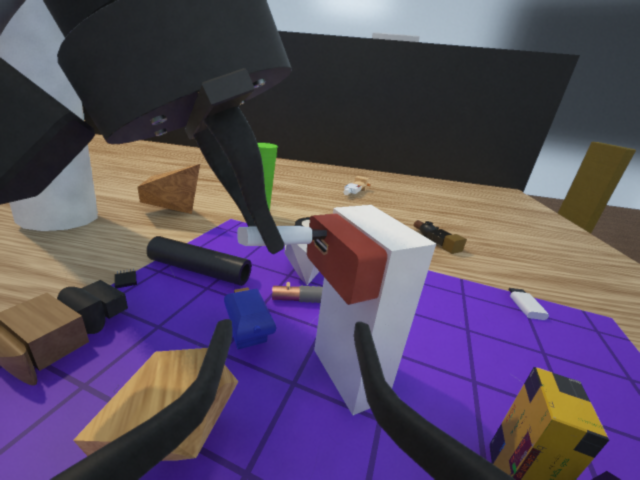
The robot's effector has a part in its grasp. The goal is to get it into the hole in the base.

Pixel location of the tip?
(320,234)
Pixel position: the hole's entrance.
(320,244)
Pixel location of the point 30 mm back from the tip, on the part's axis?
(262,235)
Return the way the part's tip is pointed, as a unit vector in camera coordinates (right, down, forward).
[0.89, -0.03, 0.45]
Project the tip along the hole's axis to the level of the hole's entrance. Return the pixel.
(322,233)
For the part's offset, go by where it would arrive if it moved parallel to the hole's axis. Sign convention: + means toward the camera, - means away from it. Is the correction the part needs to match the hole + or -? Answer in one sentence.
The correction is -.
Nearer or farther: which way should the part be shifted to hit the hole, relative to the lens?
Farther
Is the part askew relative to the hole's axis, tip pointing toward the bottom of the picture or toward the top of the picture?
Down
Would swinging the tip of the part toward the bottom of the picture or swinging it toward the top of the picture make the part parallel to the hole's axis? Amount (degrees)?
Up, 4.2°
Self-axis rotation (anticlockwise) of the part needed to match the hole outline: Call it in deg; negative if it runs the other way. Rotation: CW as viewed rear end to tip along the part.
-20.8
